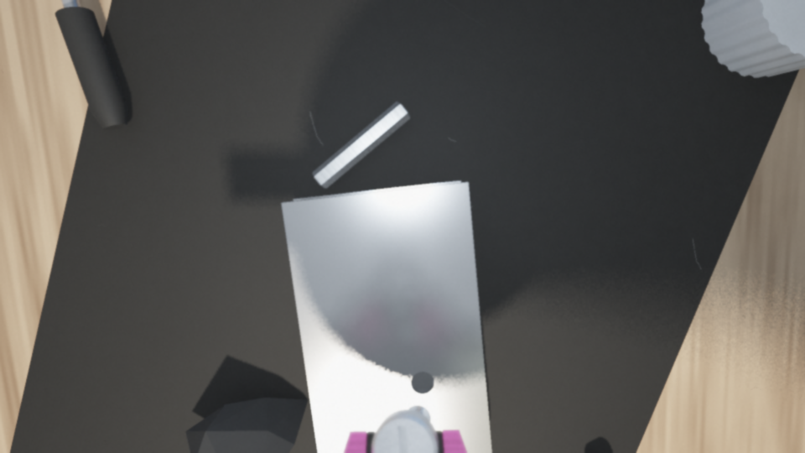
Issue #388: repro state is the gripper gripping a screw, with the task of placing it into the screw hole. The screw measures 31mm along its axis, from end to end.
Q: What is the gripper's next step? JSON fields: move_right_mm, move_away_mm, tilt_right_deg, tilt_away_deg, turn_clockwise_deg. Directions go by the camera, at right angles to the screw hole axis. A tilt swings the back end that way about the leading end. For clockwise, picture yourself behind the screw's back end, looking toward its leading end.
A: {"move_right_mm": 2.8, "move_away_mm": 6.5, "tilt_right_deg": 7, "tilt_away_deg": 20, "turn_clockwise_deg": 0}
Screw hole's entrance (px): [422, 383]
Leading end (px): [417, 418]
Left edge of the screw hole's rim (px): [410, 384]
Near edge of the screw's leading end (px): [417, 404]
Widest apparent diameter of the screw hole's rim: 24 px
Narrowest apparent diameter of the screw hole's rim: 22 px
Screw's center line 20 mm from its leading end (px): [409, 436]
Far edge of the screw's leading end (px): [418, 432]
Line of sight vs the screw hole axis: 28°
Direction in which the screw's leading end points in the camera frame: [0.14, 0.20, 0.97]
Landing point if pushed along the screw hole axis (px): [413, 367]
